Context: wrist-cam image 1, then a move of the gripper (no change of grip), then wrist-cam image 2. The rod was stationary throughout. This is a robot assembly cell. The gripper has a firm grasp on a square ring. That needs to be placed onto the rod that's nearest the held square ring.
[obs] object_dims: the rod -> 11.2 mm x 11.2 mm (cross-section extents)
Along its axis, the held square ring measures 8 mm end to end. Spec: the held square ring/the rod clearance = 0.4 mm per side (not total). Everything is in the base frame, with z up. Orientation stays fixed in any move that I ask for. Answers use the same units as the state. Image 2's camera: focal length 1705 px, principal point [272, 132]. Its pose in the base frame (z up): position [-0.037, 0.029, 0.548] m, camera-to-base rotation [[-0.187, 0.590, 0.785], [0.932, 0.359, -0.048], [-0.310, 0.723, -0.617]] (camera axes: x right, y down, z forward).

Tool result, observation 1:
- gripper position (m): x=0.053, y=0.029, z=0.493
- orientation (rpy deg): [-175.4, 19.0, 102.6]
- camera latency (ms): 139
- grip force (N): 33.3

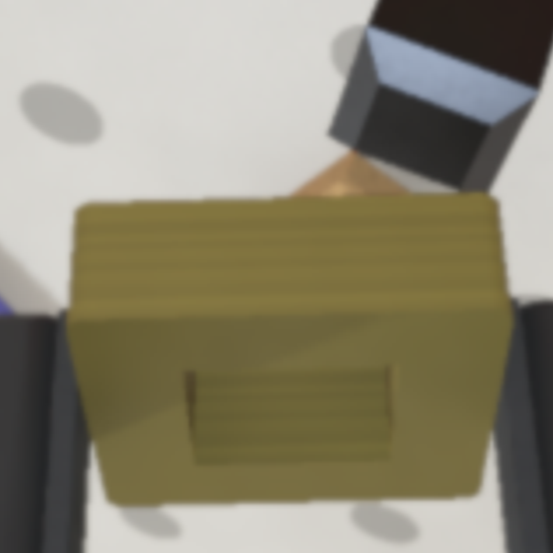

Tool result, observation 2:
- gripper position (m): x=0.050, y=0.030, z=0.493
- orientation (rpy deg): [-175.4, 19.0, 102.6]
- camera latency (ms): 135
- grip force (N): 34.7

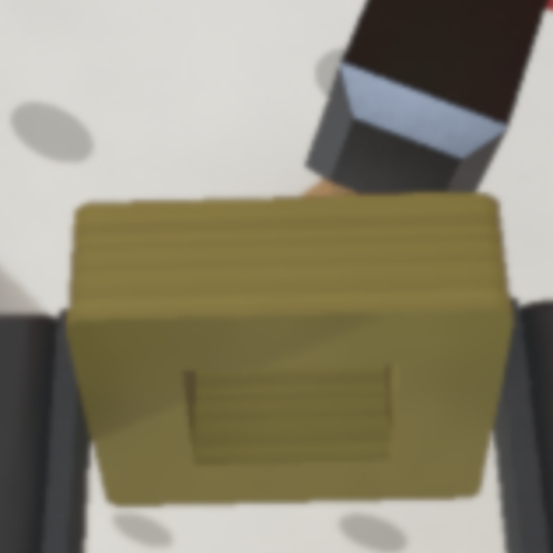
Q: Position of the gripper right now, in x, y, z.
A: x=0.050, y=0.030, z=0.493
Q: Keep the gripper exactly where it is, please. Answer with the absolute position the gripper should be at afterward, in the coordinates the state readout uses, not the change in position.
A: x=0.050, y=0.030, z=0.493
